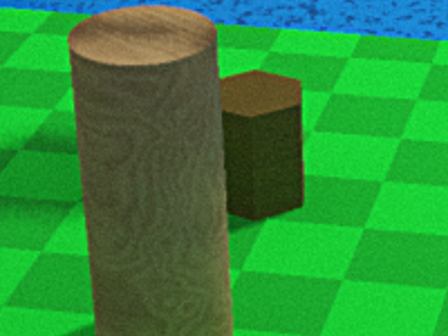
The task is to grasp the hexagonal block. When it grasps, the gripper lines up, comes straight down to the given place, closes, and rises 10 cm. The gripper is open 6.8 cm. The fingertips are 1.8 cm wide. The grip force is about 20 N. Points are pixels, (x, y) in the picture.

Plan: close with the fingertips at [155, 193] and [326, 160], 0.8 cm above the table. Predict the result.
It's held firmly, and lifts cleanly.
